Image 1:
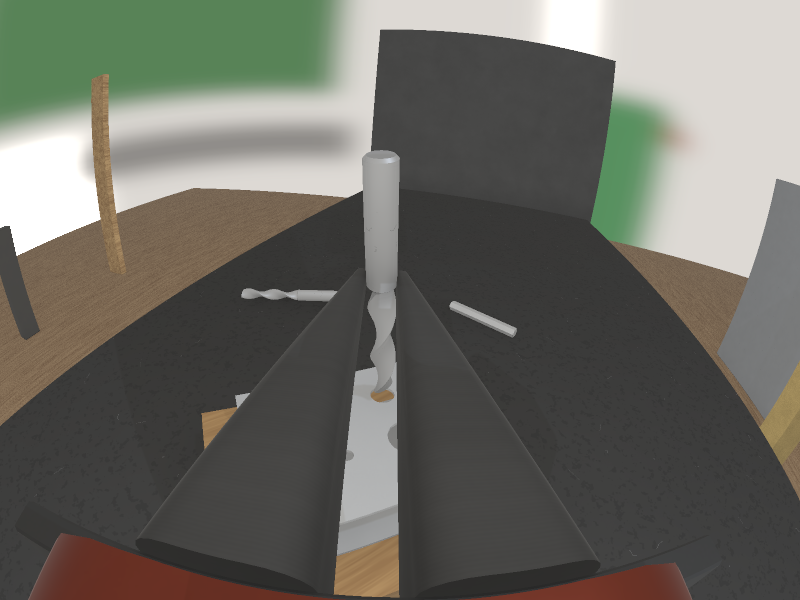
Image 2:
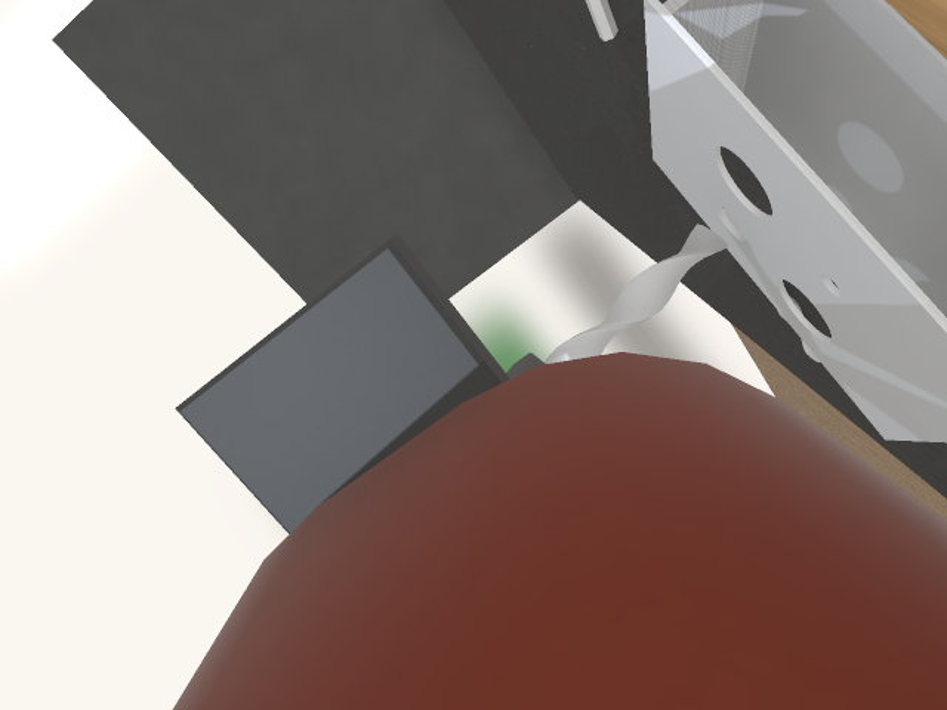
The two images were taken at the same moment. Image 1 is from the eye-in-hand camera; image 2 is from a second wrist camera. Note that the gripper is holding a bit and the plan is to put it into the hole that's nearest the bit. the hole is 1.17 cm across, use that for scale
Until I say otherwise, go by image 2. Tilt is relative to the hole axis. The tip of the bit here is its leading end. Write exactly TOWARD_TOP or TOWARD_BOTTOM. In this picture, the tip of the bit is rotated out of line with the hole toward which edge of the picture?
TOWARD_TOP
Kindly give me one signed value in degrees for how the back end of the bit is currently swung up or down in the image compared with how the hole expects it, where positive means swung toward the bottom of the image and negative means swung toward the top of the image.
+6°
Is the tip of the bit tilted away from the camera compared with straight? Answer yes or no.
yes
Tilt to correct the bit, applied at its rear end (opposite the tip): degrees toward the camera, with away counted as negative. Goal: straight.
-11°
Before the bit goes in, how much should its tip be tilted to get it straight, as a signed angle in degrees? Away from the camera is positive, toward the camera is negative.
-11°
